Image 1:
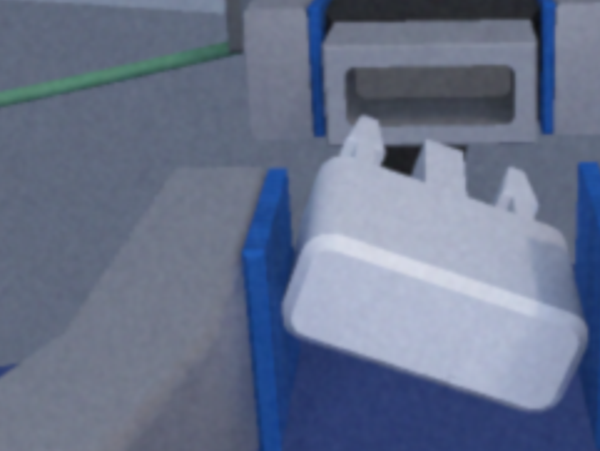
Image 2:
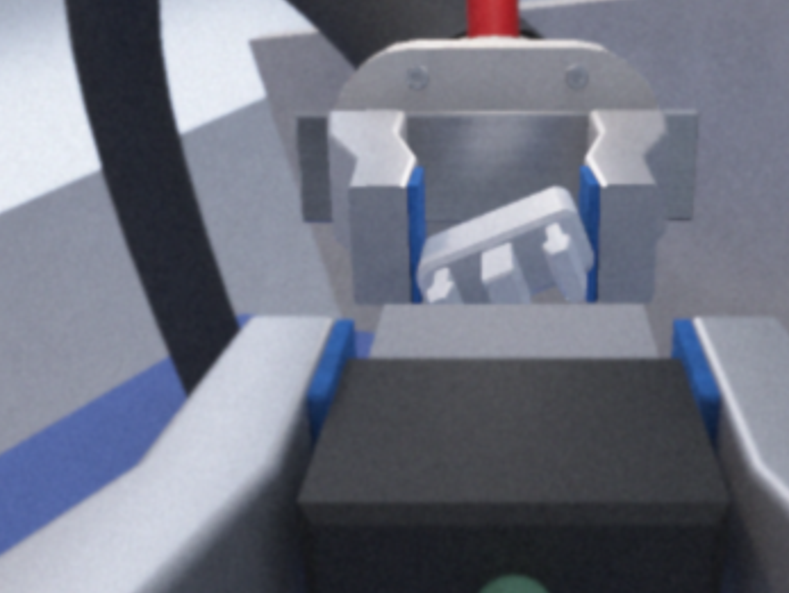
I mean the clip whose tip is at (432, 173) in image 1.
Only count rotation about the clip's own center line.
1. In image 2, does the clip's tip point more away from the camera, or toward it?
toward
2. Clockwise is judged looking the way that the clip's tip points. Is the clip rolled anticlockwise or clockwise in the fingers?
clockwise
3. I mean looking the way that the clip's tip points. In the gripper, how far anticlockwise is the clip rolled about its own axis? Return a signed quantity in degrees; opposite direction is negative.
-21.6
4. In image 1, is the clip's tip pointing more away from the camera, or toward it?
away
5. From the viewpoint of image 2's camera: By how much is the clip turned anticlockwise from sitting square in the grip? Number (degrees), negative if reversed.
21.6
